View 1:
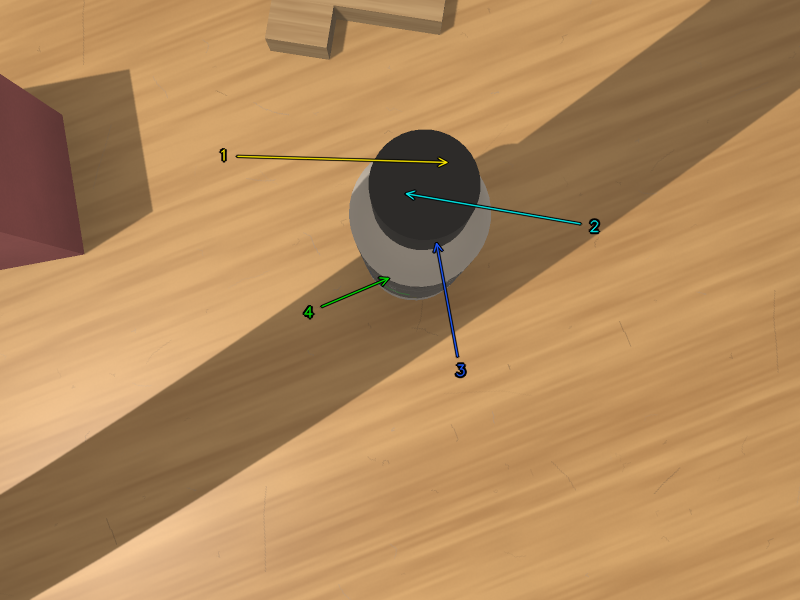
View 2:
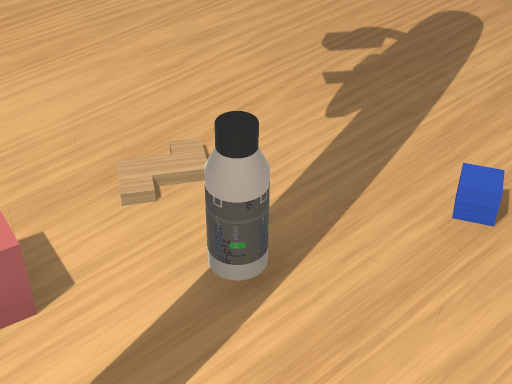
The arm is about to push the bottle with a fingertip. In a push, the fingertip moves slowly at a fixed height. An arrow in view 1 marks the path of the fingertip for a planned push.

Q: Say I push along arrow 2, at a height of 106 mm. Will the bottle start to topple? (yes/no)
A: yes
